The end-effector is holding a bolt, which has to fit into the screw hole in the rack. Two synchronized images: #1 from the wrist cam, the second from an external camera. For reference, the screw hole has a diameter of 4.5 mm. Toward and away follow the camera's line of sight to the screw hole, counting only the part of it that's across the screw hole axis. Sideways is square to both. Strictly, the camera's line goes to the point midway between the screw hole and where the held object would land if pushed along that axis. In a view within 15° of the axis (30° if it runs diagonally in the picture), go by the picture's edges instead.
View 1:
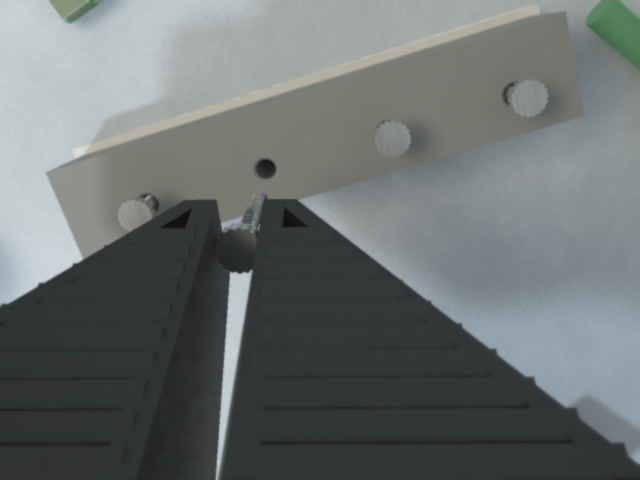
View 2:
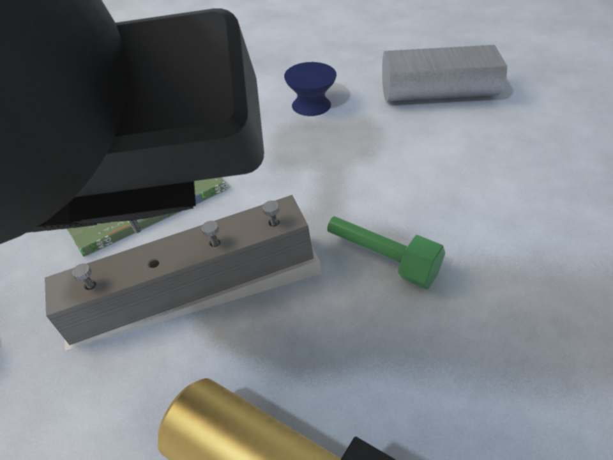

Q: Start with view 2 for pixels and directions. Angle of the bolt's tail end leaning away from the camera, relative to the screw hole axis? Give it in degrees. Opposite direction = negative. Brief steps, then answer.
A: Tip at [138, 230]
10 mm back along its center line: [129, 214]
If it were straight, that would be at [129, 213]
The difference has a component of 0.7 px toward the camera
At about 1.67 px/mm, that's 0.7 / 1.67 = 0.4 mm
Its tail end leans asin(0.4 / 10) = 2° that way, so its tip points away from the camera
Answer: -2
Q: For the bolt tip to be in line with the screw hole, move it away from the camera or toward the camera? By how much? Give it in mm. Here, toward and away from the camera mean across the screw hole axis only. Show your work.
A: View 2: tip at [138, 230], screw hole at [153, 263]
View 1: tip at [260, 197], screw hole at [265, 169]
Let g be the gap along the axis, d the offset away from view 2's camera, and s the offset to the right in view 2
s ≈ 0.3 mm
In view 2 it looks 14.4 mm out along the axis: 0.71 g + 0.7 d = 14.4
In view 1 it looks 5.2 mm out along the axis: 0.21 g - 0.59 d - 0.78 s = 5.2
Solving: g = 21.7 mm, d = -1.5 mm
Answer: away, 1.5 mm
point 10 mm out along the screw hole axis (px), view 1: [261, 178]
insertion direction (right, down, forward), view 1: [0.01, -0.29, 0.96]
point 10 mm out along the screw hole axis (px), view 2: [146, 247]
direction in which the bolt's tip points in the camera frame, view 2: [0.13, 0.64, 0.76]
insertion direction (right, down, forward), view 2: [0.12, 0.68, 0.72]
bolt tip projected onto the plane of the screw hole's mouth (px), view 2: [155, 265]
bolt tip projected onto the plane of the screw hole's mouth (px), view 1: [270, 174]
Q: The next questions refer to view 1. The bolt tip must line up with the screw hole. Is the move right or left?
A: left
